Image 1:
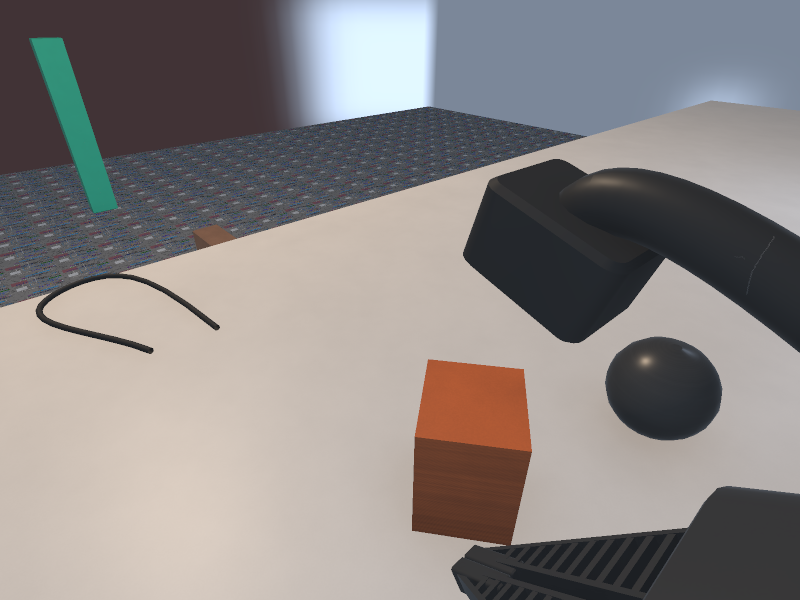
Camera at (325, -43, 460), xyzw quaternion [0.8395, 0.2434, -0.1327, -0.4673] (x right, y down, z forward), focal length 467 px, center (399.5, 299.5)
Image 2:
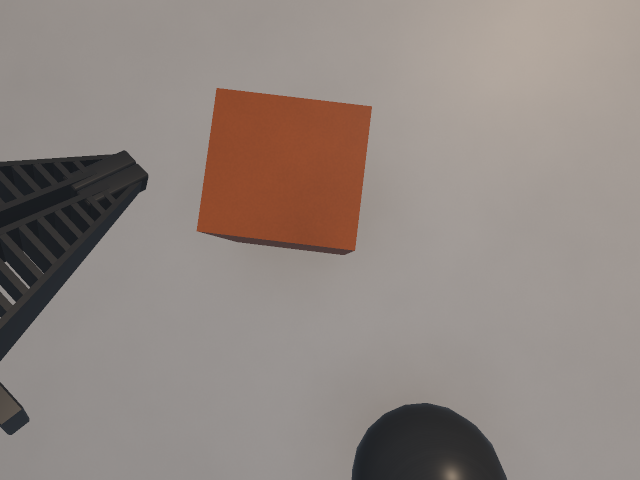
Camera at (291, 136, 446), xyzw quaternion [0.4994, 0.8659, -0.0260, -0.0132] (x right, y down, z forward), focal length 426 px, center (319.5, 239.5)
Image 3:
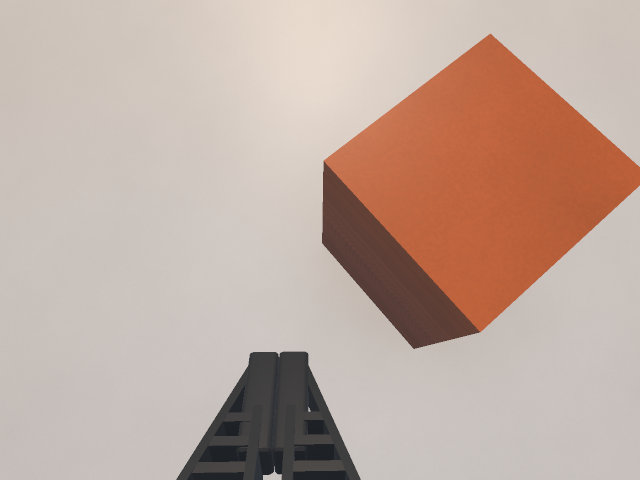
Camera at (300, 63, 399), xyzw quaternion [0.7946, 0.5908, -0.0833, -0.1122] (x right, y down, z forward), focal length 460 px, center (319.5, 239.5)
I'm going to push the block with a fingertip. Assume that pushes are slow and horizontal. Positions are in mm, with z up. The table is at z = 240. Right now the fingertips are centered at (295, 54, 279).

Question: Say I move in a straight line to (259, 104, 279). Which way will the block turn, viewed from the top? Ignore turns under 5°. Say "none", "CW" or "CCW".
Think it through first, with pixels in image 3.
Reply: The push goes from (280, 364) to (418, 182).
In image 3, it goes mostly up.
The center of mass is at (445, 218). Projected to the push's height, it's at (451, 211).
The push's line passes left of the center of mass.
Pushing up, left of the center of mass, turns it clockwise.
Answer: CW

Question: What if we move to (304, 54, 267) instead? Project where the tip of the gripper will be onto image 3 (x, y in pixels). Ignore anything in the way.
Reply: (292, 397)
